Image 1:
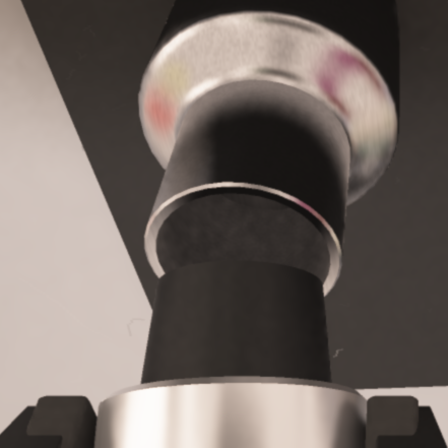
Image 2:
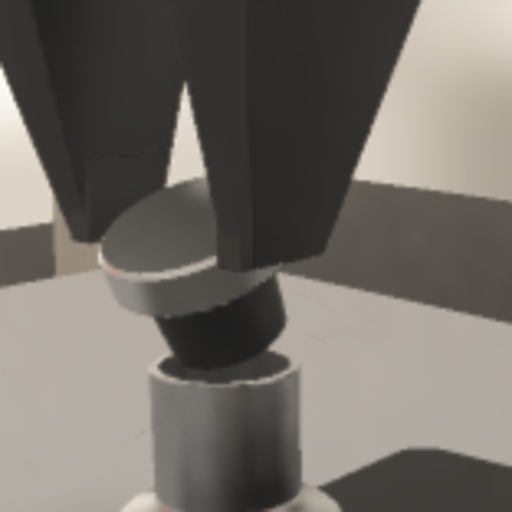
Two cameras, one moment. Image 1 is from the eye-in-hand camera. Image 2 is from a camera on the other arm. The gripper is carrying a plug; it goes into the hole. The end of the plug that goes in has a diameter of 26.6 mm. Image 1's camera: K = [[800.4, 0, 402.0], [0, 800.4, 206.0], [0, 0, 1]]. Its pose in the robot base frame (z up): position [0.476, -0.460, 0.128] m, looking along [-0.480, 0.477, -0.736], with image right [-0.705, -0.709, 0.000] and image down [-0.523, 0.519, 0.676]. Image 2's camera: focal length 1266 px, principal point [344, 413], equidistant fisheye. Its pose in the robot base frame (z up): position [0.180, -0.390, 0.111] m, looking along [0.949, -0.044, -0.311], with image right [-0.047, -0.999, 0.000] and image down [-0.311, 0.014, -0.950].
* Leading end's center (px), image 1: [241, 287]
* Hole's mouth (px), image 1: [243, 258]
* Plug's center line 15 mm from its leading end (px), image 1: [238, 387]
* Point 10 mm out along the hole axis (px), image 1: [234, 306]
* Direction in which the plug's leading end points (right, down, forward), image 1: [-0.04, -0.92, 0.39]
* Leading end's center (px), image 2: [228, 332]
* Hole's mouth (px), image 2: [224, 364]
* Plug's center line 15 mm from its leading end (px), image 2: [206, 271]
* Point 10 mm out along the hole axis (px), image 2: [223, 316]
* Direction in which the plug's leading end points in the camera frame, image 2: [0.25, 0.76, 0.60]
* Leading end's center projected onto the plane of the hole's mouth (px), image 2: [229, 364]
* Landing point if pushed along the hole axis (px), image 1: [248, 254]
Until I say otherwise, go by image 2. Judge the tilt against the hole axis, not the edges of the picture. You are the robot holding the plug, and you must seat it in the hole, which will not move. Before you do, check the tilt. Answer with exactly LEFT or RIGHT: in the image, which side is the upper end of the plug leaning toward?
LEFT
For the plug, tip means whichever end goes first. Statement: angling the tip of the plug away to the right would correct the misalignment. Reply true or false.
false
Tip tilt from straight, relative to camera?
19° away from the camera.
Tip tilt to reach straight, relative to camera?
19° toward the camera.
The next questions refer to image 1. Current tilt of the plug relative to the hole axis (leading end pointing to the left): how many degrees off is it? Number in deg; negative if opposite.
9
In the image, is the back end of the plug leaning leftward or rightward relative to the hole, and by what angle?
Rightward, 9°
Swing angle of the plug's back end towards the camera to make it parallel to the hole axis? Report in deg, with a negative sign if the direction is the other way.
23
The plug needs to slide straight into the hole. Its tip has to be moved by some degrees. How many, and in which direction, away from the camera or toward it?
23 degrees, away from the camera.
